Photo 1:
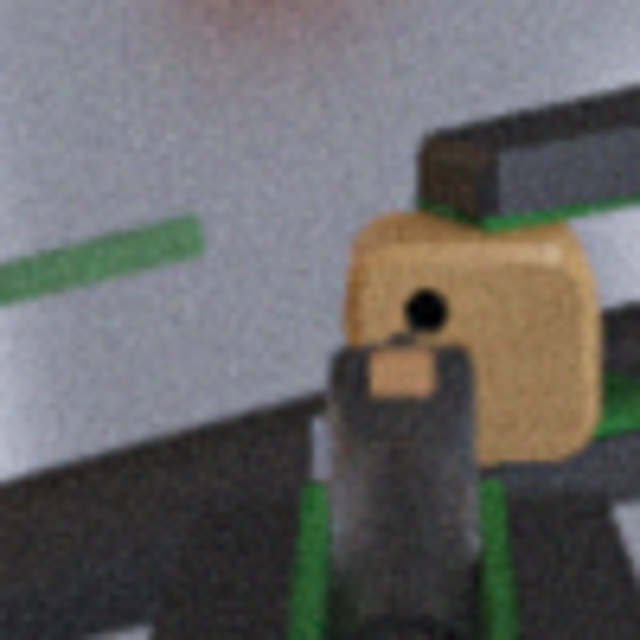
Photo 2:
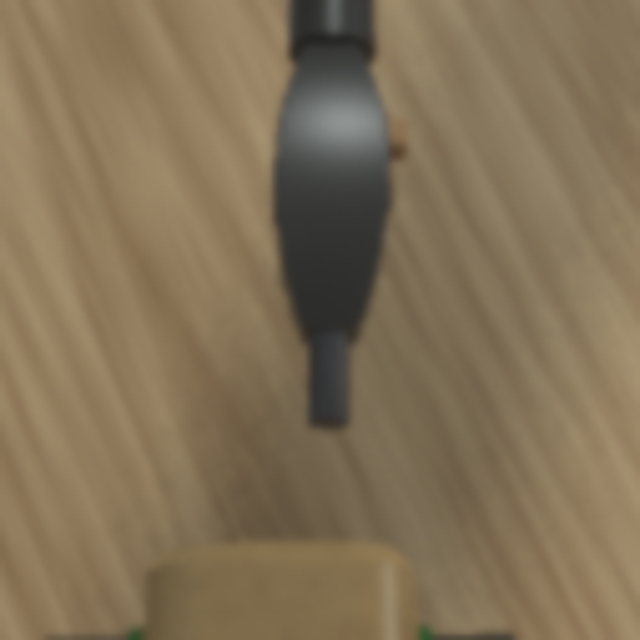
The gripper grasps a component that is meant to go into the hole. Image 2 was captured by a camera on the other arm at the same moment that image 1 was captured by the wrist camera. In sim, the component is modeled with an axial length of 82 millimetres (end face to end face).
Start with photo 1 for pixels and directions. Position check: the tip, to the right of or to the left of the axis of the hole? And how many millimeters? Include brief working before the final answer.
Tip at (401, 353), hole at (426, 312)
Gap along the axis ≈ 13.6 mm
Pushed straight in, it lands at (401, 311)
Its miss has a component of 24.5 px left
Scale that way ≈ 10.0 px/mm
Offset = 24.5 / 10.0 = 2.4 mm
=> 2.4 mm left
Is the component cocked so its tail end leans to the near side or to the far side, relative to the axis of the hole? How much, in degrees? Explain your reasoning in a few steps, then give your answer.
Tip at (401, 353)
50 mm back along its center line: (403, 564)
If it were straight, that would be at (400, 588)
The difference has a component of 23.5 px to the near side
At about 15.6 px/mm, that's 23.5 / 15.6 = 1.5 mm
Its tail end leans asin(1.5 / 50) = 2° that way, so its tip points to the far side
=> 2° to the near side
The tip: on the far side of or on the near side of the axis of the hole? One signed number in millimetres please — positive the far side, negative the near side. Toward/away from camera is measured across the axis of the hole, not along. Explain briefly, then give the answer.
Photo 1: tip at (401, 353), hole at (426, 312)
Photo 2: tip at (328, 425), hole at (331, 575)
Let g be the gap along the axis, d the offset away from photo 1's camera, and s the offset to the right in photo 1
s ≈ -2.5 mm
In photo 1 it looks 3.5 mm out along the axis: 0.27 g + 0.96 d + 0.02 s = 3.5
In photo 2 it looks 13.0 mm out along the axis: 0.99 g + 0.01 d + 0.15 s = 13.0
Solving: g = 13.5 mm, d = -0.1 mm
=> -0.1
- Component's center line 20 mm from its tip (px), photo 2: (330, 223)
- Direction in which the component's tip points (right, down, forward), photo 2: [-0.02, 0.86, -0.51]
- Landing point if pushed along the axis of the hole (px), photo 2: (332, 580)
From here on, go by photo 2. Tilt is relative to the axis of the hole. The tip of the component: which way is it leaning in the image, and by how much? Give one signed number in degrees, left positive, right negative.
2°
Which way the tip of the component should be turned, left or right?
It should be turned to the right.
